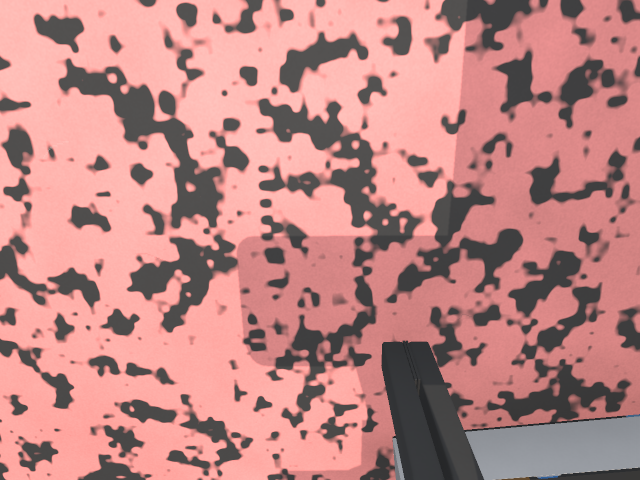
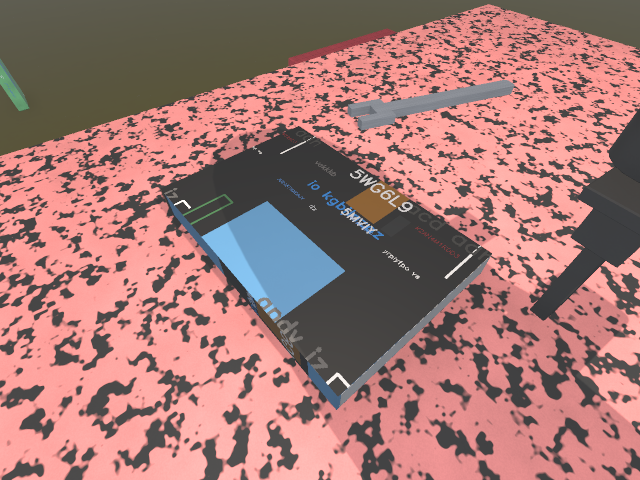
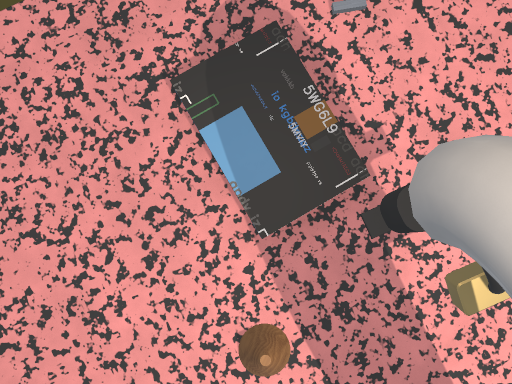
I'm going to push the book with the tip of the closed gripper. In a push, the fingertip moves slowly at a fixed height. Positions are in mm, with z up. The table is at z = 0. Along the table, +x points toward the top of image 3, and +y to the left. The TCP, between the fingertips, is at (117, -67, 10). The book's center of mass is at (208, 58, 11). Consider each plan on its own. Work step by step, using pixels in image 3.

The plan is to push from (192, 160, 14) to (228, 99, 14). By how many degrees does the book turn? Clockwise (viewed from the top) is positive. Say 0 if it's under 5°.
Center of mass: (269, 129)
Path: (175, 142) to (230, 110)
Looking along the push, its line passes 38 mm left of the center of mass.
Pushing on the left turns it clockwise.
Answer: 16

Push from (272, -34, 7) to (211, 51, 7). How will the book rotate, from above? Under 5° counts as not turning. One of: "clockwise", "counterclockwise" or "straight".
Center of mass: (269, 129)
Path: (350, 73) to (275, 127)
Looking along the push, its line passes 2 mm left of the center of mass.
That leaves almost no lever to turn it.
Answer: straight

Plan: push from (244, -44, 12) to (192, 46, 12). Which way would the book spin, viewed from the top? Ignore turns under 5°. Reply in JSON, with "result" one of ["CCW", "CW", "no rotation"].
Center of mass: (269, 129)
Path: (361, 96) to (279, 143)
Looking along the push, its line passes 19 mm left of the center of mass.
Pushing on the left turns it clockwise.
Answer: {"result": "CW"}
